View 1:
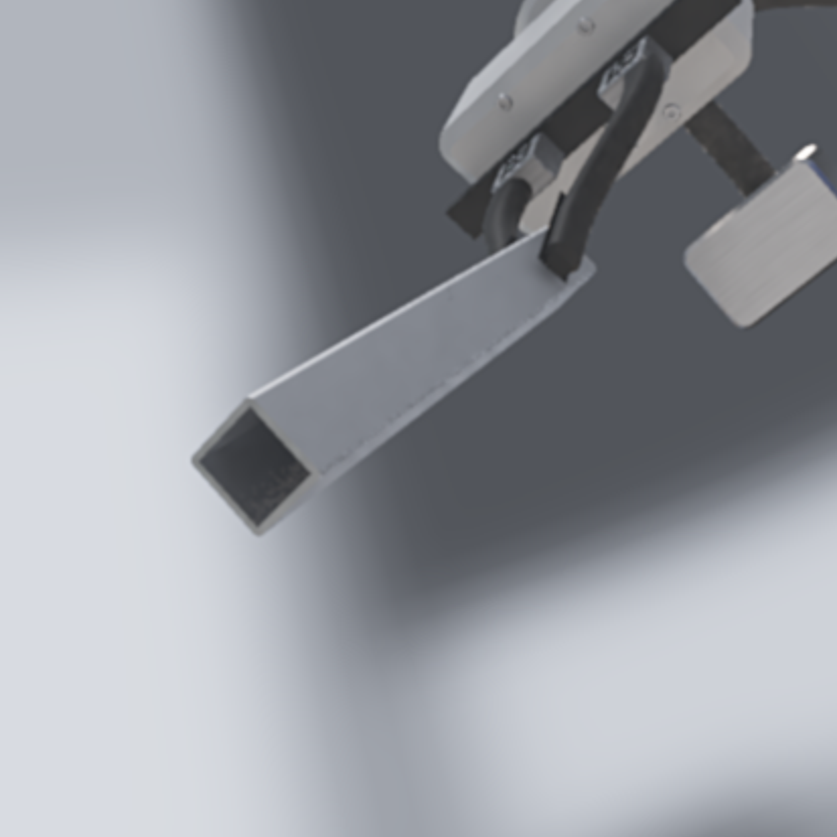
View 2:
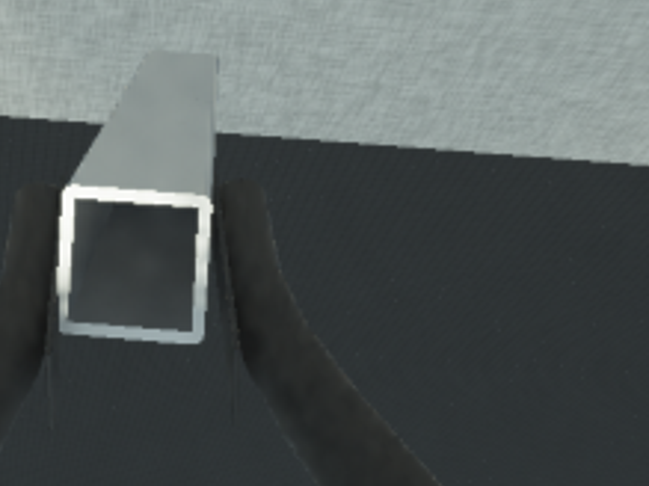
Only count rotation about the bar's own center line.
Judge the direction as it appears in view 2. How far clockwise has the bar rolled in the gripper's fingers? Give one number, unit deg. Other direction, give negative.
+5
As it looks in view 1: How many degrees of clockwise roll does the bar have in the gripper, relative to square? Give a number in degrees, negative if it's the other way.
-5
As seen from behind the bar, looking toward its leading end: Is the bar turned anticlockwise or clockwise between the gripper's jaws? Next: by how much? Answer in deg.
Clockwise, 5 degrees
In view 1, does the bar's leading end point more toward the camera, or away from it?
Toward
